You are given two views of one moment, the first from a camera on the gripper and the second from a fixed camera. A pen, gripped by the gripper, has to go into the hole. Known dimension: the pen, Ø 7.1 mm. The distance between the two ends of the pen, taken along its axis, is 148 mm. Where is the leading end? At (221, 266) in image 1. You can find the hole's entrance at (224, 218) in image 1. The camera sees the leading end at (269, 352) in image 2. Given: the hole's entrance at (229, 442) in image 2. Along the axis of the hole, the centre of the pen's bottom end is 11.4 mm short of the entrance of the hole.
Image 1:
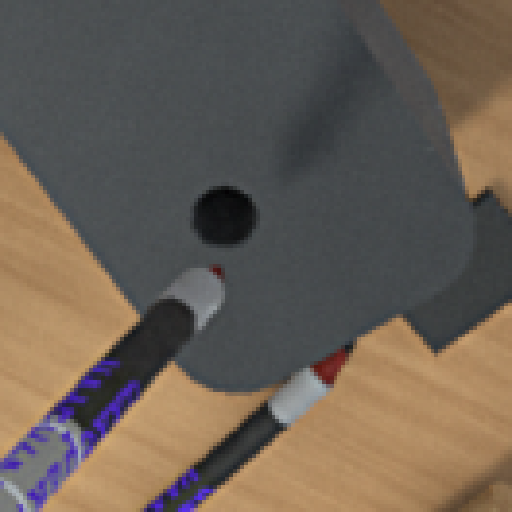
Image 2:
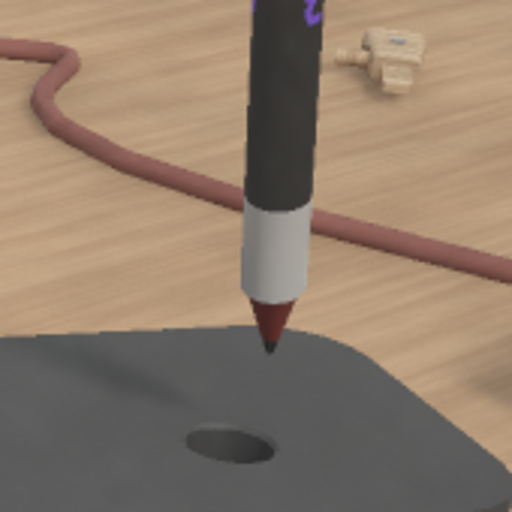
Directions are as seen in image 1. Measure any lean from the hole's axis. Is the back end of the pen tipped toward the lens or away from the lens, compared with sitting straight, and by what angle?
Toward the lens, 4°
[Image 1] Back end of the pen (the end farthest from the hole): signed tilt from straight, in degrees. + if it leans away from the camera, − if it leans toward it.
-4°
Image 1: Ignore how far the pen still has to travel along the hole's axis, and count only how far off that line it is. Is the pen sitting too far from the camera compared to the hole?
Yes
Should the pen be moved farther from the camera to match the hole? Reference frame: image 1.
No
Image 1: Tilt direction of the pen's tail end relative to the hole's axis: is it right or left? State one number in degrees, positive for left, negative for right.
18
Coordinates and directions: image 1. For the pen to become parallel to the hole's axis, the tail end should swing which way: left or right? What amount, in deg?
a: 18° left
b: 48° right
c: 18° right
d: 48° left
c
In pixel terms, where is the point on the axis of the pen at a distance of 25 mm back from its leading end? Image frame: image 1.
(162, 332)
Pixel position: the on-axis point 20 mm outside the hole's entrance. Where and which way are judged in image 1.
(222, 277)
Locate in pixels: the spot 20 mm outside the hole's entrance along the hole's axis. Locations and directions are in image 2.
(258, 273)
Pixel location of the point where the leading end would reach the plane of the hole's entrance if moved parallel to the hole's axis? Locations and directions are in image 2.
(252, 447)
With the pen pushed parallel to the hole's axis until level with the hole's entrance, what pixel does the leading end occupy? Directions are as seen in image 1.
(223, 233)
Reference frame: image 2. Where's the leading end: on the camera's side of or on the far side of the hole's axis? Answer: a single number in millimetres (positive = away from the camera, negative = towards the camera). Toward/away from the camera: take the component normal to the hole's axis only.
0
